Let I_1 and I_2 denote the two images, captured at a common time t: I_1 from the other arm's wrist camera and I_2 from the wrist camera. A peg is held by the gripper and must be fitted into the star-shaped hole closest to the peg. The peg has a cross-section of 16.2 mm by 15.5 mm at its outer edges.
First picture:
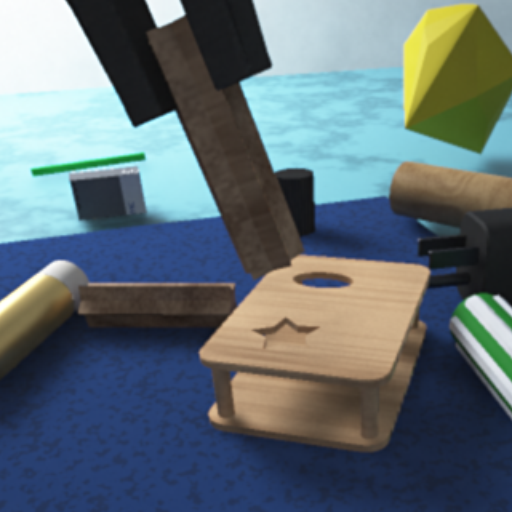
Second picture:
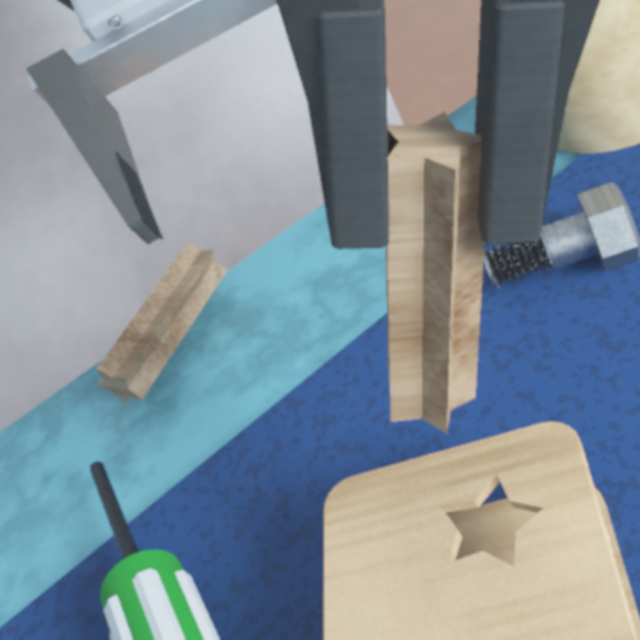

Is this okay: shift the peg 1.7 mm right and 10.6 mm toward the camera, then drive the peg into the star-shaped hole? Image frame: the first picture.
Not yet. That move goes the wrong way. Tilt the peg's rear end 19° right and 8° toward the camera, pivoting on its tip. Shift the peg 1.7 mm right and 10.6 mm away from the camera. Then guide it straight in.
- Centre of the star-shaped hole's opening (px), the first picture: (285, 333)
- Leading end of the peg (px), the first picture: (274, 265)
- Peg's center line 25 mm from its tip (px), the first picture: (233, 164)
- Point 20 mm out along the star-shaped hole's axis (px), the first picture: (281, 266)
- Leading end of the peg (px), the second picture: (427, 399)
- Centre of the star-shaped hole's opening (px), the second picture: (488, 522)
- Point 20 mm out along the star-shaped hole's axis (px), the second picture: (453, 457)
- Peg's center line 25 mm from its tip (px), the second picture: (429, 294)
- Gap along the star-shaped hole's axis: 24.5 mm
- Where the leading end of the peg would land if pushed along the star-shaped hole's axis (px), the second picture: (469, 479)
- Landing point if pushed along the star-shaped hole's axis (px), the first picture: (280, 352)
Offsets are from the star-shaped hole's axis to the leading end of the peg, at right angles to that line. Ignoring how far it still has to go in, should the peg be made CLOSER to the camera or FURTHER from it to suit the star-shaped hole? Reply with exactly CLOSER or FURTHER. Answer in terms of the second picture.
CLOSER
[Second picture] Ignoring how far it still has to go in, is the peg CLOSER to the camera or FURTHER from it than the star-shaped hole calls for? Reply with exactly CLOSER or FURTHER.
FURTHER
